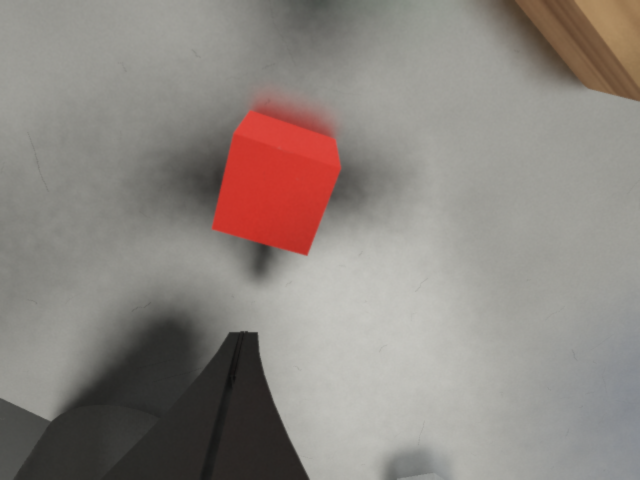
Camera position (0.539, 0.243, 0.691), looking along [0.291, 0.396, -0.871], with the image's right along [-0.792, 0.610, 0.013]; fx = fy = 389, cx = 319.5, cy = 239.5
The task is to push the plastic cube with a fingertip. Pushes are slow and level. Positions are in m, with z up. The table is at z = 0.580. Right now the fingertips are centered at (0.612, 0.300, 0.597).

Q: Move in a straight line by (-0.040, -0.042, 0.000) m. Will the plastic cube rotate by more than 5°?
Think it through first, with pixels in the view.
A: The push goes from (245, 337) to (249, 166).
In the view, it goes mostly up.
The center of mass is at (277, 181). Projected to the push's height, it's at (276, 187).
The push's line passes left of the center of mass.
Pushing up, left of the center of mass, turns it clockwise.
Answer: Yes.

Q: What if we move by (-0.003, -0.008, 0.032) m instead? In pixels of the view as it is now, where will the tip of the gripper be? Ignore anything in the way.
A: (211, 406)
